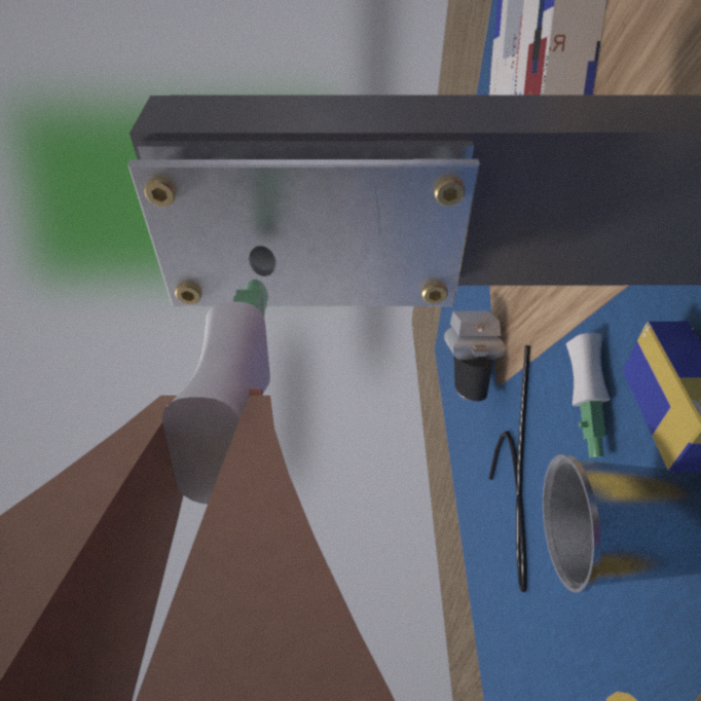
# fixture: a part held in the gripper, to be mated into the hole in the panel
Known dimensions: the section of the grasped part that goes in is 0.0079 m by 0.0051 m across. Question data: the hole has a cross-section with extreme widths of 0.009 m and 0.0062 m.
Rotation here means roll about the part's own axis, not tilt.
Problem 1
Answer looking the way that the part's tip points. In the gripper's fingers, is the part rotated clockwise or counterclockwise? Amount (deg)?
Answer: 0°
